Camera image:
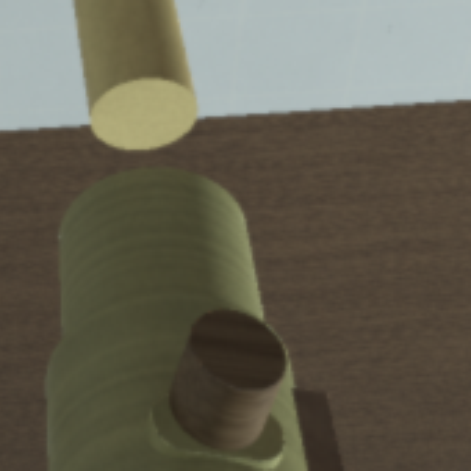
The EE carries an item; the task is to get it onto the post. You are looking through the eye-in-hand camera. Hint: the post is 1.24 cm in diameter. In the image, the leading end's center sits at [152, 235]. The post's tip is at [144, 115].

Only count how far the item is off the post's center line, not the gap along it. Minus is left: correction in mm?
1 mm

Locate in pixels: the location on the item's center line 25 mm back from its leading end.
[175, 450]

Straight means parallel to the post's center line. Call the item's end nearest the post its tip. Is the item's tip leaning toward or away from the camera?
It's leaning away from the camera.

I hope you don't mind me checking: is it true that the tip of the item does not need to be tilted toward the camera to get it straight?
No

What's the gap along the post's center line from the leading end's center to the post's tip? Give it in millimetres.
18 mm

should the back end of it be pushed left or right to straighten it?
right

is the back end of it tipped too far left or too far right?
left

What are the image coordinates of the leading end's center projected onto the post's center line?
[168, 252]

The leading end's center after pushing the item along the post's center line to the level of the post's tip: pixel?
[128, 98]

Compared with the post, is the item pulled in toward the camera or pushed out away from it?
Pulled in

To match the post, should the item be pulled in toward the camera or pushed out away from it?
Pushed out

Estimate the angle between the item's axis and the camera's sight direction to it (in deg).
46°

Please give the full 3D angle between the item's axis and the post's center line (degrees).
11°
